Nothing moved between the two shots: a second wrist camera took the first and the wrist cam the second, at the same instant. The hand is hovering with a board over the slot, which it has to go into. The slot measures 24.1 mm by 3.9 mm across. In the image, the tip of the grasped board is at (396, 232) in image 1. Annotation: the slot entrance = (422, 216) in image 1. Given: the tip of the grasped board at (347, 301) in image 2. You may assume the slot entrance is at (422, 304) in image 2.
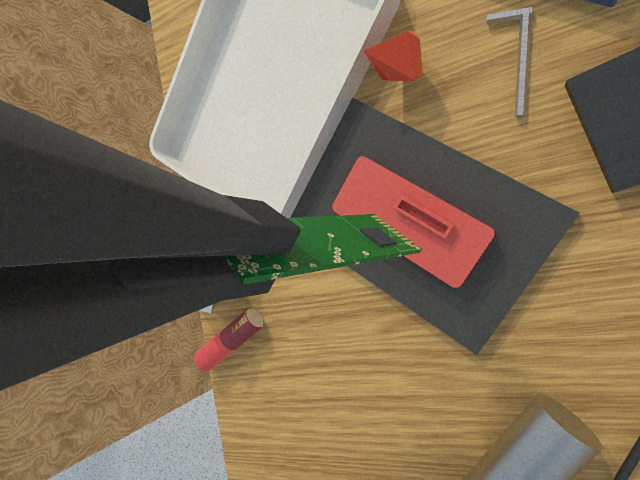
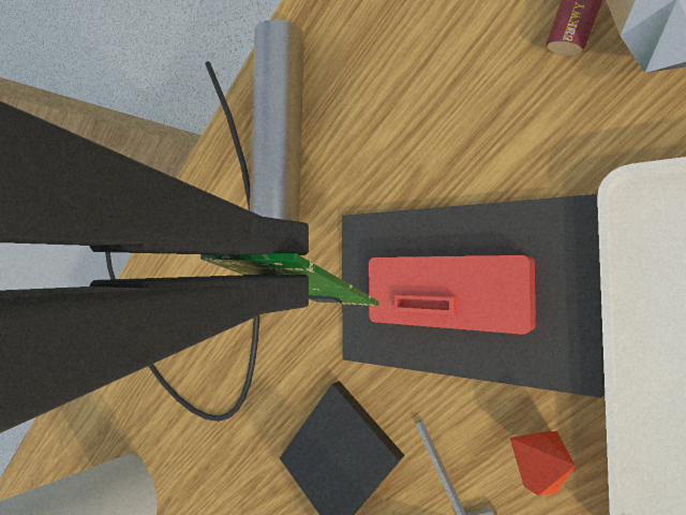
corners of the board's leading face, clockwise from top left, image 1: (375, 213), (422, 248), (420, 252), (373, 217)
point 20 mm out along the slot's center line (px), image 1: (412, 215)
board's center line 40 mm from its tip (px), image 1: (309, 241)
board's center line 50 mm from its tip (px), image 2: (283, 272)
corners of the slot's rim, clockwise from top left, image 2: (397, 298), (449, 300), (449, 310), (397, 307)
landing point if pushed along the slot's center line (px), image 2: (412, 293)
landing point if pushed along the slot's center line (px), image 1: (425, 230)

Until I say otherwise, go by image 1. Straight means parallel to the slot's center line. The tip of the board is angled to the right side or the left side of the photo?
It is angled to the right side.

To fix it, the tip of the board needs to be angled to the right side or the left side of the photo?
It needs to be angled to the left side.

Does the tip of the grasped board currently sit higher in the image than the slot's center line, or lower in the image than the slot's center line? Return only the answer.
lower

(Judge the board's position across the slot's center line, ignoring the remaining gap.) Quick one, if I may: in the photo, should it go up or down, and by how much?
Up, 6.1 mm

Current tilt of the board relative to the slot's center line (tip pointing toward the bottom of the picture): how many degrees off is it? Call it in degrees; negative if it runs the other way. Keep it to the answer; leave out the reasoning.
-3

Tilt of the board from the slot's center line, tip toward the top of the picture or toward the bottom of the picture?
up
